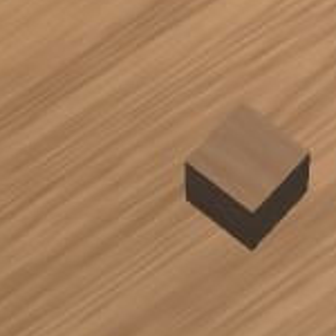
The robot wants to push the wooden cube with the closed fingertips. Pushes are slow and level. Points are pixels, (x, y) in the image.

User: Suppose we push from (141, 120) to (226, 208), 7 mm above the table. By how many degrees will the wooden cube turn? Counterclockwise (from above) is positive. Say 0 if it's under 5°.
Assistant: 43
